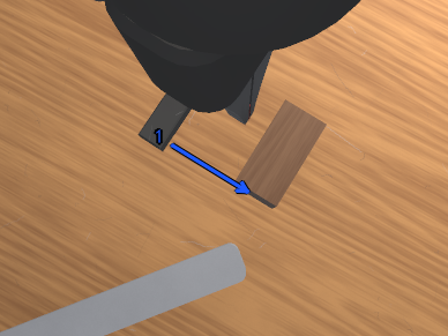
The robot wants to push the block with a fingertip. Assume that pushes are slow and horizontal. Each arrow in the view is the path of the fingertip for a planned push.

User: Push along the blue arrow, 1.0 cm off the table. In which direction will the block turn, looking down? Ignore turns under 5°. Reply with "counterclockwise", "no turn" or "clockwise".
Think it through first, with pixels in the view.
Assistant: The push goes from (172, 145) to (247, 191).
In the view, it goes mostly right.
The center of mass is at (278, 158).
The push's line passes below the center of mass.
Pushing right, below the center of mass, turns it counterclockwise.
Answer: counterclockwise
